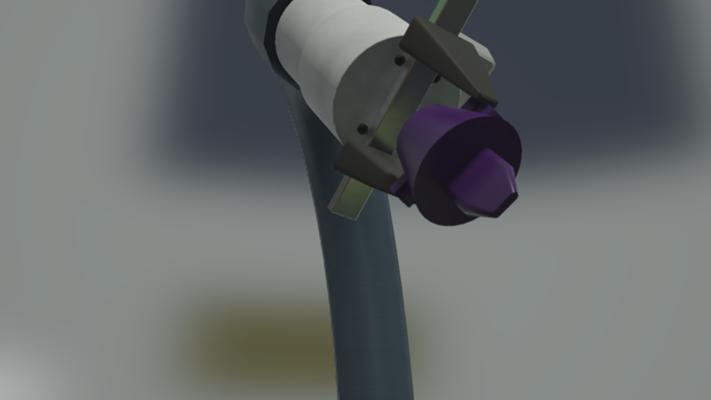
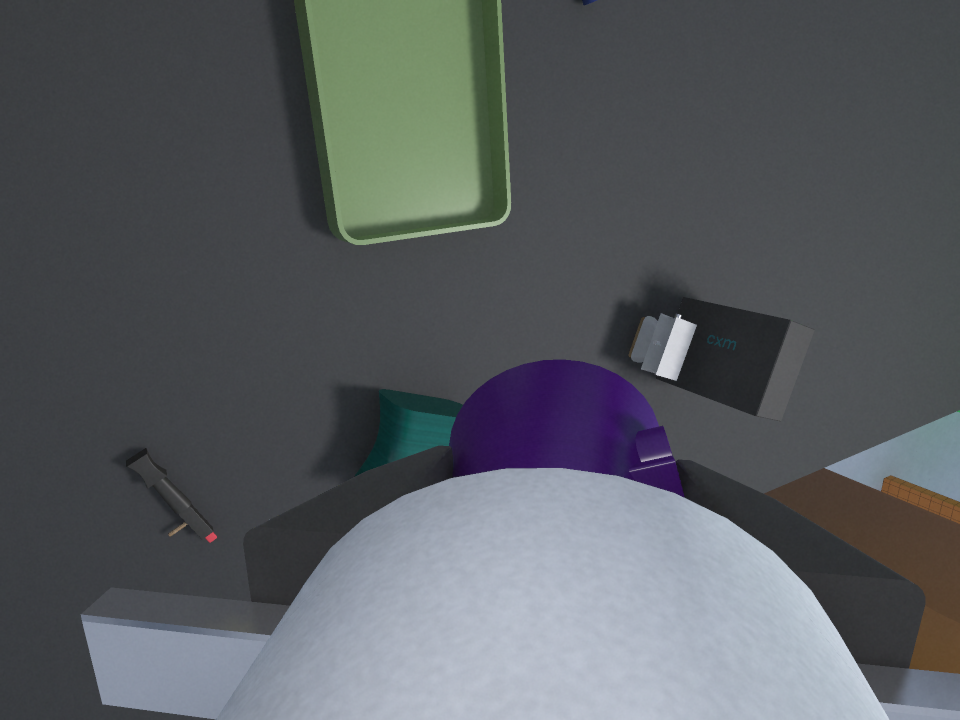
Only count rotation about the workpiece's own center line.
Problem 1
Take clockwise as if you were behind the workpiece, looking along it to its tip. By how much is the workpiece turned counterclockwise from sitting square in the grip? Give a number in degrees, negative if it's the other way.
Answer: +18
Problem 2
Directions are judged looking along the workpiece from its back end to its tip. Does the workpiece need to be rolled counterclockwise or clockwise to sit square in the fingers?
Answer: clockwise
